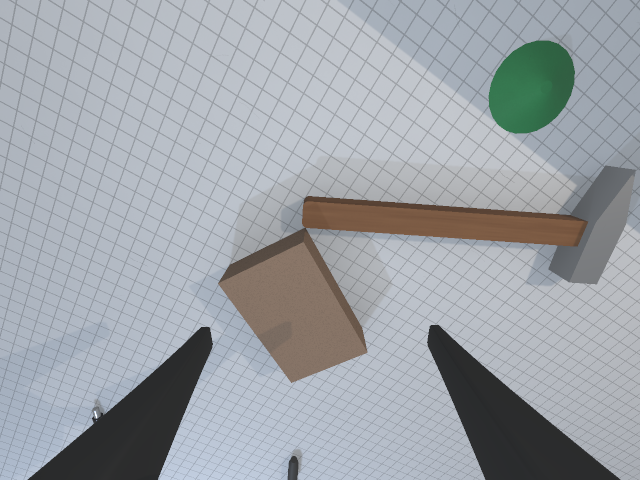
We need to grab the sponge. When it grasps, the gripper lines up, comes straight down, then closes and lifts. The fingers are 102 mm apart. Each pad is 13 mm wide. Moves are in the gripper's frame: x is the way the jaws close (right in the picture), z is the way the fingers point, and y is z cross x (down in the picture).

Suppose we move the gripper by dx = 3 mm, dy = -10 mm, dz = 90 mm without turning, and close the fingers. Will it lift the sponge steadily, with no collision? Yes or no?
No
